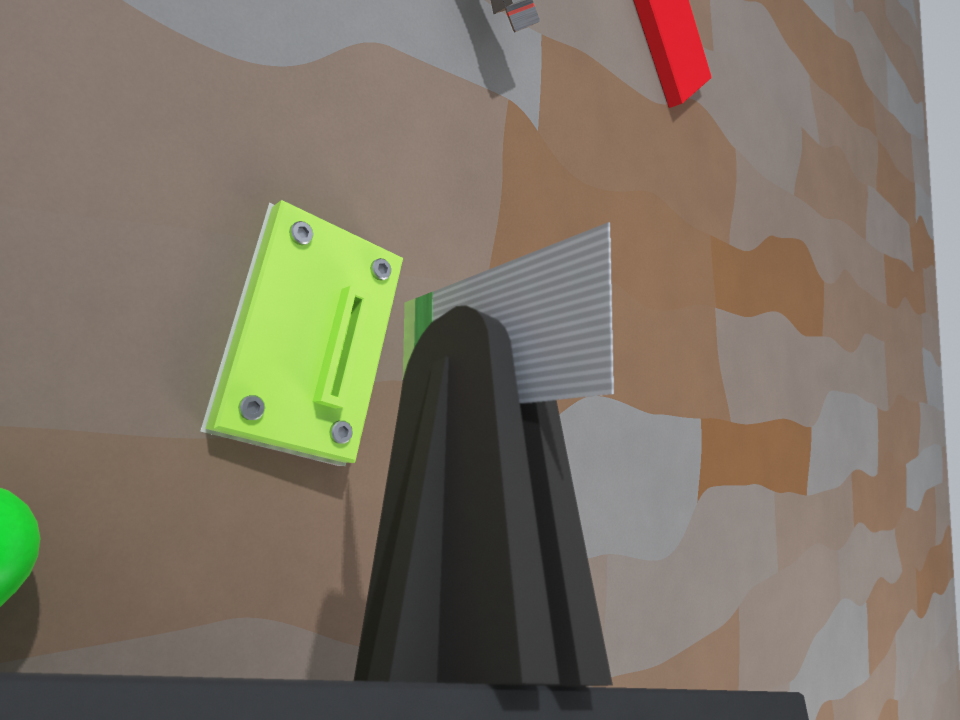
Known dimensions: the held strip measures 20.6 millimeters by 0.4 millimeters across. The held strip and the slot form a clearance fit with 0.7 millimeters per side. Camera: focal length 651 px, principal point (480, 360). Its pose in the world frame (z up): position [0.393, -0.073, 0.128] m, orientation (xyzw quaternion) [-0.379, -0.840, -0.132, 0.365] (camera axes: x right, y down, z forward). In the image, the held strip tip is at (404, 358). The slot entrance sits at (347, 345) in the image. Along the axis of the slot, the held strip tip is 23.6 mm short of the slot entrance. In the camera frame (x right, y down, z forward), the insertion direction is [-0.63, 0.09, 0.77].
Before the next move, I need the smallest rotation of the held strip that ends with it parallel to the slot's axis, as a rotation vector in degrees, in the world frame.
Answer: [-4, -2, 0]

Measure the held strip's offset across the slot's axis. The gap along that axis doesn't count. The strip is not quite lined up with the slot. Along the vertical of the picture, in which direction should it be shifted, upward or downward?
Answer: Upward

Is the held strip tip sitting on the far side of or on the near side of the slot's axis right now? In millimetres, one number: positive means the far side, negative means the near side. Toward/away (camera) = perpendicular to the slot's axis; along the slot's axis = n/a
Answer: -2

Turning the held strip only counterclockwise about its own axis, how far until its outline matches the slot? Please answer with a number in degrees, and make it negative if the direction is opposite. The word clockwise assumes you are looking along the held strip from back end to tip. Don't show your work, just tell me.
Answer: -12

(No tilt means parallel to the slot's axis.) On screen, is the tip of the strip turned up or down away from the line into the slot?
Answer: down

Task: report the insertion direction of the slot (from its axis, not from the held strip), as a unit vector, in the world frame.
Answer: [-0.05, 0.11, -0.99]

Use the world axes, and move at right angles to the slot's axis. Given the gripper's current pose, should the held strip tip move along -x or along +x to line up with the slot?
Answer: -x

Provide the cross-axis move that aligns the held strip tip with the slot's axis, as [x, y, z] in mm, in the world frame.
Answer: [-4.3, -2.5, -0.1]

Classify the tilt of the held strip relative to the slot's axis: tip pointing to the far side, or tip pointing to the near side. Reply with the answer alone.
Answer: Far side

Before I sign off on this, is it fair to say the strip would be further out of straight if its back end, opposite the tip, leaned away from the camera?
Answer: No

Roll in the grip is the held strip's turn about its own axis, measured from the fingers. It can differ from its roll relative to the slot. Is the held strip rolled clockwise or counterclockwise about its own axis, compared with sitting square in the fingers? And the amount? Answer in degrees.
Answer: Counterclockwise, 12°

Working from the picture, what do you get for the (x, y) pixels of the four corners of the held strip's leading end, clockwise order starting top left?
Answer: (404, 304), (406, 305), (403, 412), (401, 412)

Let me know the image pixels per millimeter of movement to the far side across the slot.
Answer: 4.3

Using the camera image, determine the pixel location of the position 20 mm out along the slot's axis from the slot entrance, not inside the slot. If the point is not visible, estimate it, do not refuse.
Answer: (397, 333)

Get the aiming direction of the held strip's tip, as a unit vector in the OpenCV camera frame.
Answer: [-0.57, 0.12, 0.81]

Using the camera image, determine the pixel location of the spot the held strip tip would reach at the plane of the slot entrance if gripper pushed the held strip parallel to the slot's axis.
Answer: (344, 368)

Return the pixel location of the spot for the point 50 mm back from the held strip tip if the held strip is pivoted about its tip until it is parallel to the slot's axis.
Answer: (623, 318)
